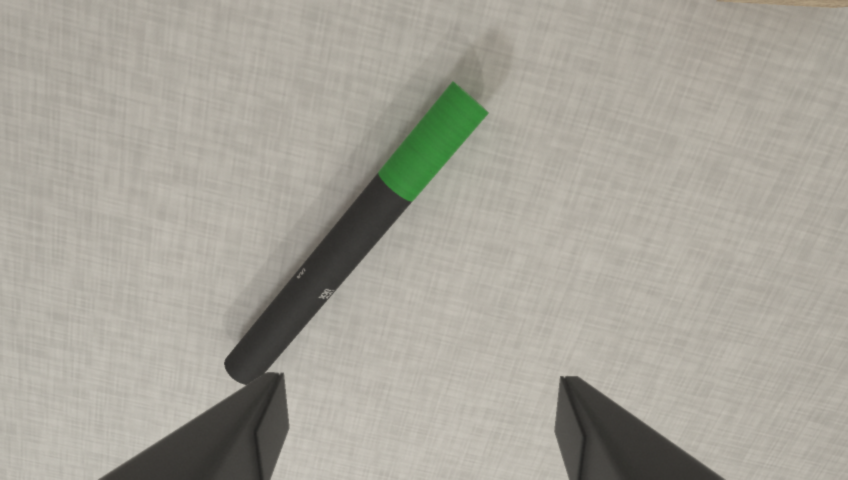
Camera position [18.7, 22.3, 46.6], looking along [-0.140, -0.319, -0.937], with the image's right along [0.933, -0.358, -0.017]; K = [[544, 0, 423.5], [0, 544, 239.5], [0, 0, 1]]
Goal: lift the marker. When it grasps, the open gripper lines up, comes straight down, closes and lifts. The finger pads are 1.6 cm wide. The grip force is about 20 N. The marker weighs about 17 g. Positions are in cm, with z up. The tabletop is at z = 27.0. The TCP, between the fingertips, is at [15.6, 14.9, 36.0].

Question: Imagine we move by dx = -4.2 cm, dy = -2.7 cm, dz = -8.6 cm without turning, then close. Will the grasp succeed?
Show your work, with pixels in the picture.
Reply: Open fingertips: [277, 351] and [431, 353]
Their height above the table: 0.4 cm
Way in: a finger hits the marker at [259, 354].
Answer: No
